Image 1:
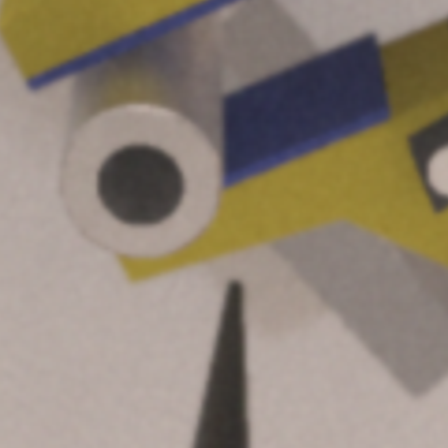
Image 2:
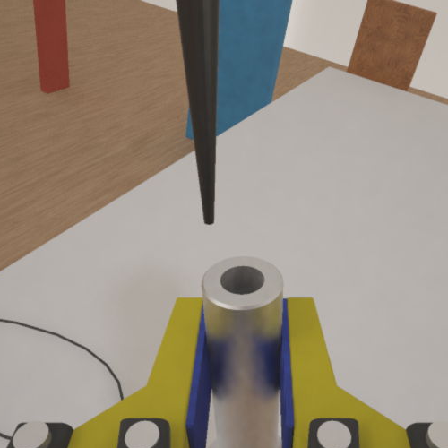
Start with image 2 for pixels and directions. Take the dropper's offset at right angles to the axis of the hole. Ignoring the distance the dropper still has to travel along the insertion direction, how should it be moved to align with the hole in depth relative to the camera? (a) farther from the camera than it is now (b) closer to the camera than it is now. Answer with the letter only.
a
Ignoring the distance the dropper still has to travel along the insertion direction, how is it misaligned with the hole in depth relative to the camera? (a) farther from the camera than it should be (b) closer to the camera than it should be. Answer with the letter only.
b
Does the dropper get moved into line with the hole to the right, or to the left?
right
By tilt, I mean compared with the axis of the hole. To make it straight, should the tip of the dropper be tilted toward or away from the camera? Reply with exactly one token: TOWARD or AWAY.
AWAY
